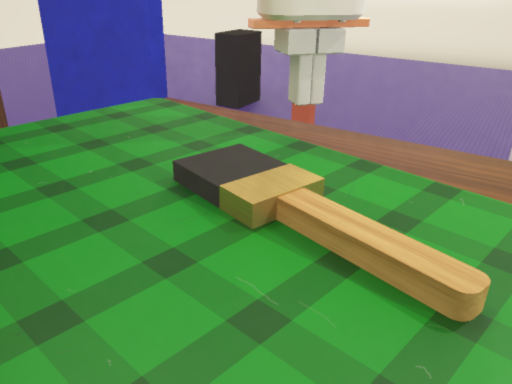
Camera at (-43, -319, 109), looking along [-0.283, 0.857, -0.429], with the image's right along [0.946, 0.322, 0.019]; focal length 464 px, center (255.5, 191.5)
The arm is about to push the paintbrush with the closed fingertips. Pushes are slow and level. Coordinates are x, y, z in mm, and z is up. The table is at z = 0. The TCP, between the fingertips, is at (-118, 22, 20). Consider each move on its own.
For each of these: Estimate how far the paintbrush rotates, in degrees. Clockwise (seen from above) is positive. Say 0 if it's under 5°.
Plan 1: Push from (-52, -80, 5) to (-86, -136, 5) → 23
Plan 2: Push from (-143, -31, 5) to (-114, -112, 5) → -18
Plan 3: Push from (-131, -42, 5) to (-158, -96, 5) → -26
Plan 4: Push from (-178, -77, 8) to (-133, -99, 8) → 0
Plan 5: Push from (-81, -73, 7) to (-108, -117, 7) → -23
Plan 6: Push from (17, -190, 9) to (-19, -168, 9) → 0
